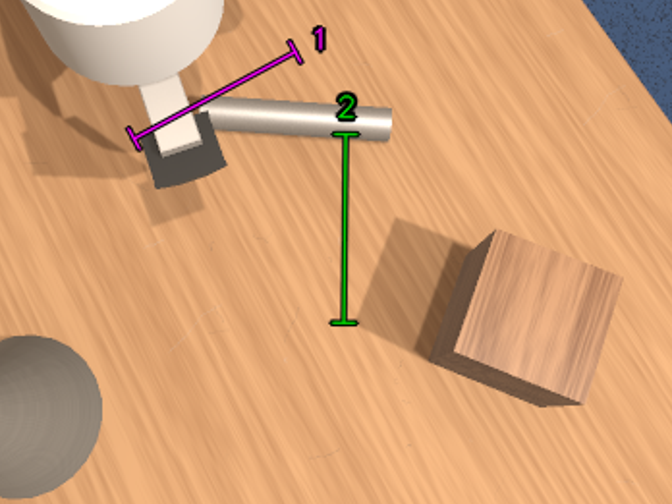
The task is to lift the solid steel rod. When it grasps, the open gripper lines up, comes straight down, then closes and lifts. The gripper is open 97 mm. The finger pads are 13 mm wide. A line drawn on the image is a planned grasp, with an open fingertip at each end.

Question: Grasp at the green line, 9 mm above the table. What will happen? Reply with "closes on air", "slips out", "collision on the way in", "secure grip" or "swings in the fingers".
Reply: collision on the way in
